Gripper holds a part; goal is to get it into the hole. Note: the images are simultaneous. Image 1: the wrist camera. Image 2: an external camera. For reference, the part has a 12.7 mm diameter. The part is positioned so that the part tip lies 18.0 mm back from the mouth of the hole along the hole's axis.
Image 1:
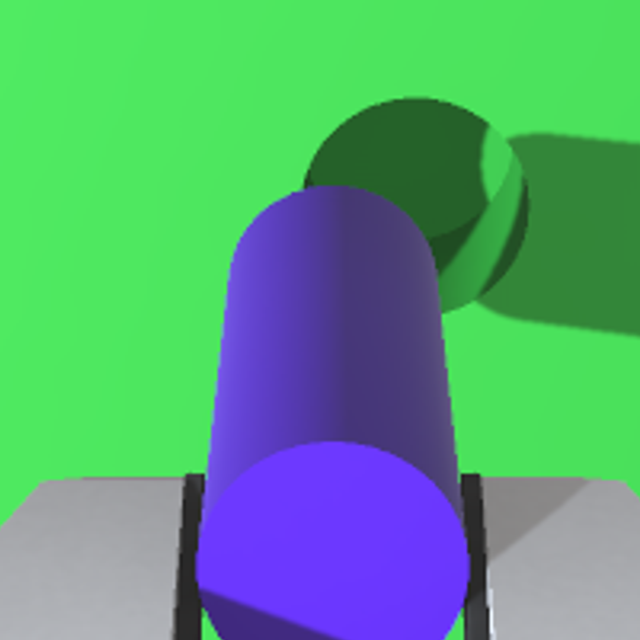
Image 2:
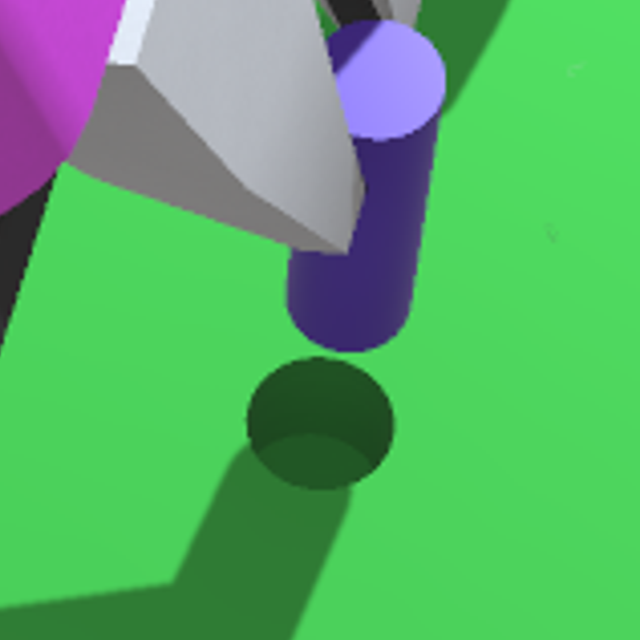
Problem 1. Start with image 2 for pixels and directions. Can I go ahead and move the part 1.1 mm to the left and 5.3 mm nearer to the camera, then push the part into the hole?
Yes. It's already straight, so go ahead.
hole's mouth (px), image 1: [414, 208]
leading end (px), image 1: [332, 285]
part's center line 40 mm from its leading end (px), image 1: [332, 542]
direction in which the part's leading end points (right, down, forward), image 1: [0.00, -0.28, 0.96]
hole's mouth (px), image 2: [320, 423]
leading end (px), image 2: [348, 296]
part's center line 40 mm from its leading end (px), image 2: [375, 96]
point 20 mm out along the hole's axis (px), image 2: [332, 333]
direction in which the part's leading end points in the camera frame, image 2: [0.01, 0.39, 0.92]
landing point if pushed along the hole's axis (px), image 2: [337, 378]
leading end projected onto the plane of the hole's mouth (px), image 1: [332, 202]
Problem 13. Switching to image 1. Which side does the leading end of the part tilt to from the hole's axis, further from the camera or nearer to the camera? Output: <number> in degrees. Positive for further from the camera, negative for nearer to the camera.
0
